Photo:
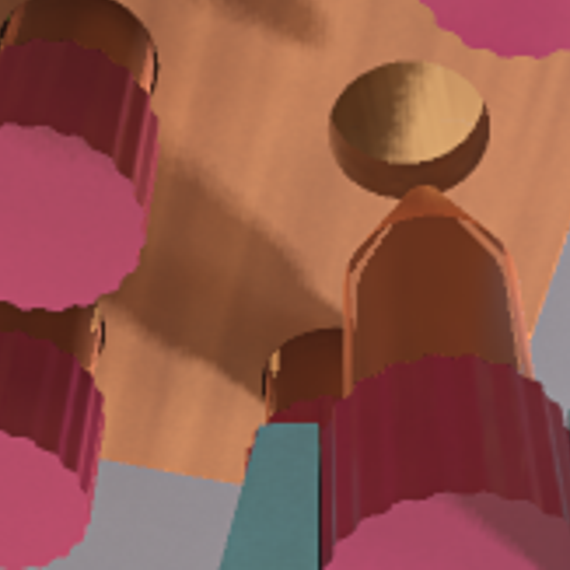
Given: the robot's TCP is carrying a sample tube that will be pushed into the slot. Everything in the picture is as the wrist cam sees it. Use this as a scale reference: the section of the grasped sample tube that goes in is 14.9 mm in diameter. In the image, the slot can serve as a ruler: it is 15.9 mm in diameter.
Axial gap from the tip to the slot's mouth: 12 mm
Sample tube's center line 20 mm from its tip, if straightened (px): [437, 333]
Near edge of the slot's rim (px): [402, 61]
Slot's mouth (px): [409, 131]
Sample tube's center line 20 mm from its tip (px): [435, 334]
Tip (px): [423, 202]
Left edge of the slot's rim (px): [328, 138]
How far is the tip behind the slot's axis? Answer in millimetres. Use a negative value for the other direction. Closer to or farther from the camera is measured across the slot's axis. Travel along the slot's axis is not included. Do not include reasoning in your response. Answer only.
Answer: +1
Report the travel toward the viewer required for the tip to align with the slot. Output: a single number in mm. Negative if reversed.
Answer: +1
